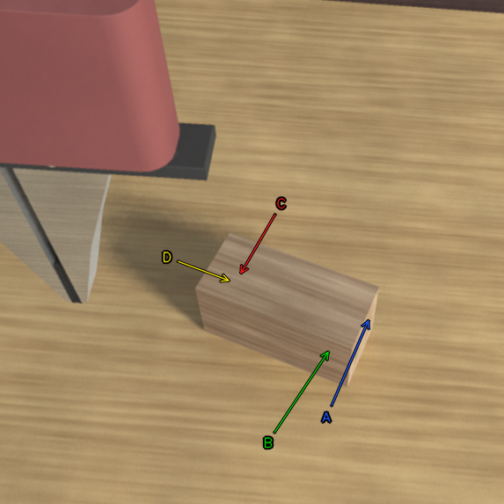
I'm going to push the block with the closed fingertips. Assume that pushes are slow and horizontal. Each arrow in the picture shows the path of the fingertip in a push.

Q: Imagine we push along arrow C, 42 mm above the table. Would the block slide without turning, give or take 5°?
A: No.

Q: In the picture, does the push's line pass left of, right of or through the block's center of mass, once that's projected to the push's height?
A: Left of it

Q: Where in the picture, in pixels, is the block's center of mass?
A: (288, 309)

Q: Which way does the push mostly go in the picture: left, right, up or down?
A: down

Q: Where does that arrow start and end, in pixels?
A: From (275, 214) to (241, 273)
